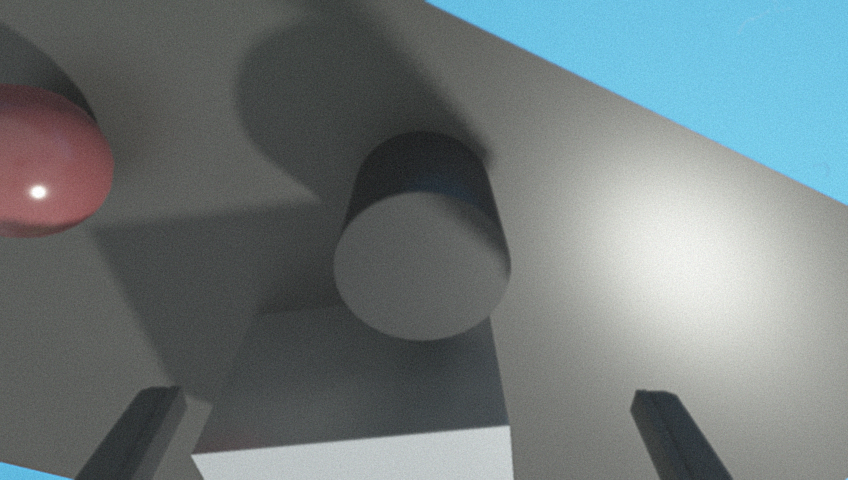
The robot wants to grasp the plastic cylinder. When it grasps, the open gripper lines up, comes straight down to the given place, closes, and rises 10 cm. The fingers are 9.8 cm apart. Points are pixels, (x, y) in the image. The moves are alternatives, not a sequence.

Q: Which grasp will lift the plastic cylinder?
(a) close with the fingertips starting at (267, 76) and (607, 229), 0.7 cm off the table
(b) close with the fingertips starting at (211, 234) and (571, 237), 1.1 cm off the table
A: (b)

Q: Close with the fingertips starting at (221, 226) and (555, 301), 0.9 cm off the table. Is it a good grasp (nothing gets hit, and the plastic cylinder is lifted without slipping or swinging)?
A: No.

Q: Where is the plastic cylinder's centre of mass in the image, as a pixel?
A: (422, 230)
